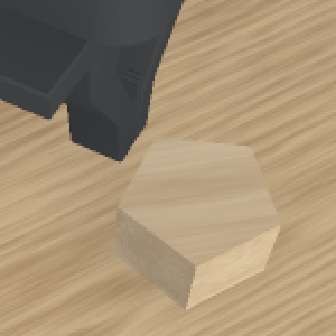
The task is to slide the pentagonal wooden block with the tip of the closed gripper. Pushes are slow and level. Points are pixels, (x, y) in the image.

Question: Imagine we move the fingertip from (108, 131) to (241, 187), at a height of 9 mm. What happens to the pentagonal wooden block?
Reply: It slides, and turns clockwise by about 45° (seen from above).
